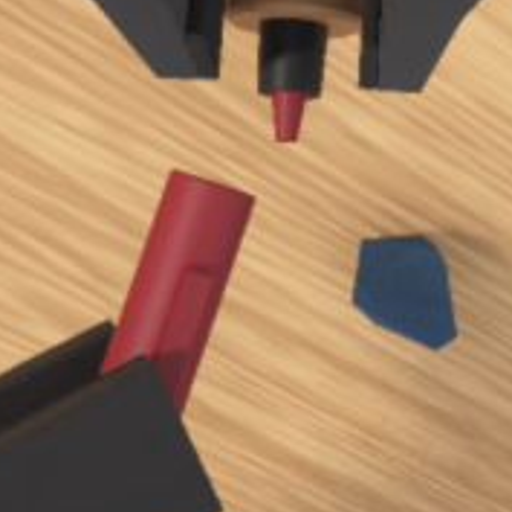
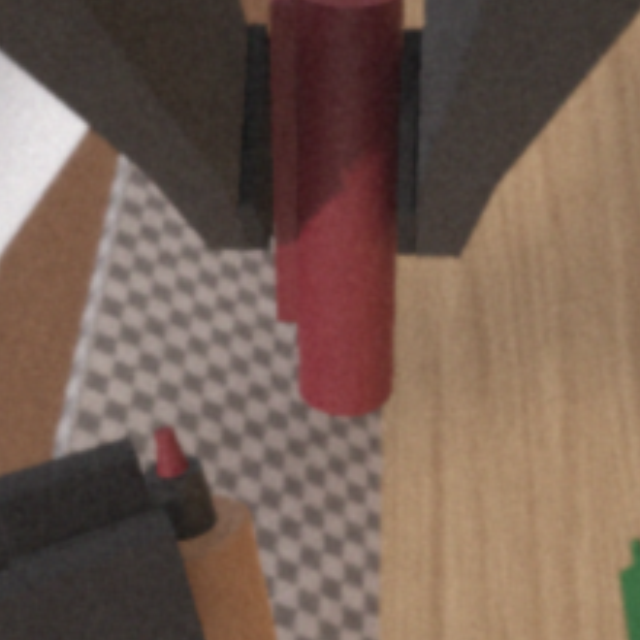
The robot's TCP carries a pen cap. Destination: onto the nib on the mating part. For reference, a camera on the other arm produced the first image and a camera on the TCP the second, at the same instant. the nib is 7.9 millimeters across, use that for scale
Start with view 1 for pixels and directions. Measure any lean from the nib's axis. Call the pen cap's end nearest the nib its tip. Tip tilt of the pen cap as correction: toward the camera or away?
As correction, the tip should be tilted 7° away from the camera.

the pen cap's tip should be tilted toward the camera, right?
no

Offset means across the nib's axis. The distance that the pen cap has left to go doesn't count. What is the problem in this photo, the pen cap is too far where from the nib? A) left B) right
A

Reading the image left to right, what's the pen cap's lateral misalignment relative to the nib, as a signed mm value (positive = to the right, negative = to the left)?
-8 mm

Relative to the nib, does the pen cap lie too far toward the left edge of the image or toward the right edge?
It lies too far toward the left edge.

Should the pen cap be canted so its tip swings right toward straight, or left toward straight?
Left

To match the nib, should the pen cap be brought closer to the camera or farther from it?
Closer

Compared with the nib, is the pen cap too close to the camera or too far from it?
Too far
